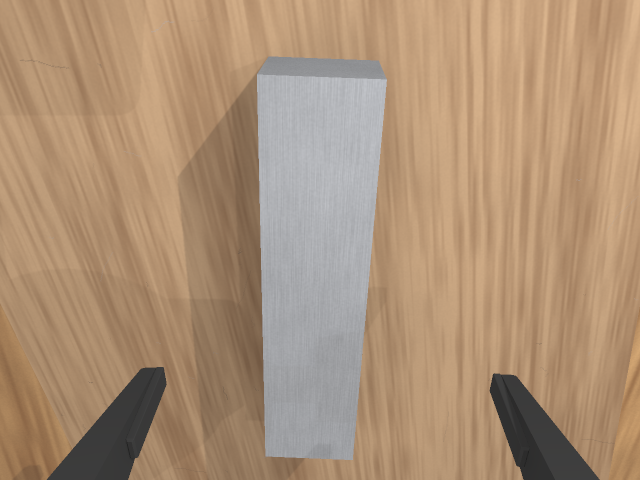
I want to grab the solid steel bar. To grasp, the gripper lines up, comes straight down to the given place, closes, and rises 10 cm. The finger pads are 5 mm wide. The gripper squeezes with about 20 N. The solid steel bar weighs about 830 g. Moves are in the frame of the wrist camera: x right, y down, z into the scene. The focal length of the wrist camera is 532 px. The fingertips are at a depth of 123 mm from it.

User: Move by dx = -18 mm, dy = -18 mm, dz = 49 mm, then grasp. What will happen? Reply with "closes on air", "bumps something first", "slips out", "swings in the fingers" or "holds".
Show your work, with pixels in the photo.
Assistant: Open fingertips: (153, 280) and (384, 284)
Their height above the table: 11 mm
Way in: clear.
The fingers overlap it by 15 mm from their tips.
Width at the pads: 30 mm
Once gripped, the pads press on it head-on.
Weight: about 830 g
Center of mass: (315, 281), 2 mm horizontally from the middle of where it's gripped
The pads can hold that.
Answer: holds
